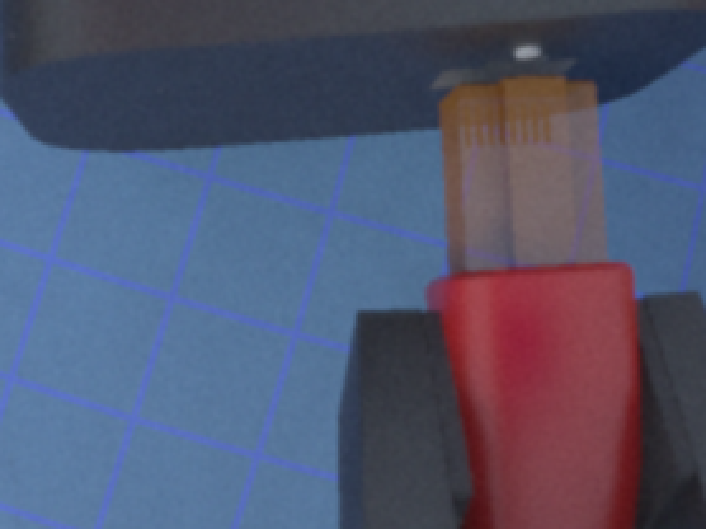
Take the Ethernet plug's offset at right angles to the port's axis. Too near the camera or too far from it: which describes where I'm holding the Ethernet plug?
Too near the camera.
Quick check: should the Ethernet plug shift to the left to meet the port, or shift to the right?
It should shift to the left.
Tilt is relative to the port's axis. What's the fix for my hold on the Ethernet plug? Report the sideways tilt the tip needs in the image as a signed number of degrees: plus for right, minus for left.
-3°
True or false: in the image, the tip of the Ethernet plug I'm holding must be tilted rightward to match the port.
False
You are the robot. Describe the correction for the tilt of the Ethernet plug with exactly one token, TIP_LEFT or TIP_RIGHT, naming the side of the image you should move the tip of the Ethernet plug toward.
TIP_LEFT
